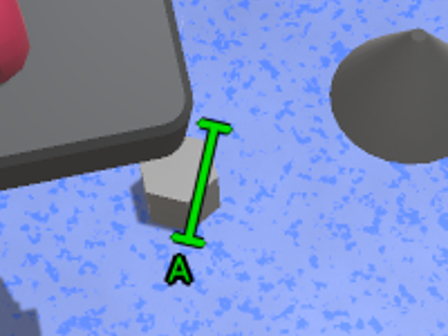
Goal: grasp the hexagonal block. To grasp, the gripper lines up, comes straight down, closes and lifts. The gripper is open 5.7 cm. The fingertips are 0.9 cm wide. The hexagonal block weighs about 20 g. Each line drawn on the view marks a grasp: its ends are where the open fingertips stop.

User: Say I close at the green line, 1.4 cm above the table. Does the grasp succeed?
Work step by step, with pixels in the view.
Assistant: Open fingertips: (188, 240) and (214, 126)
Way in: clear.
The fingers overlap it by 1.2 cm from their tips.
Width at the pads: 3.0 cm
Once gripped, the pads press on it head-on.
Weight: about 20 g
Center of mass: (179, 182), 1.0 cm horizontally from the middle of where it's gripped
The pads can hold that.
Answer: Yes
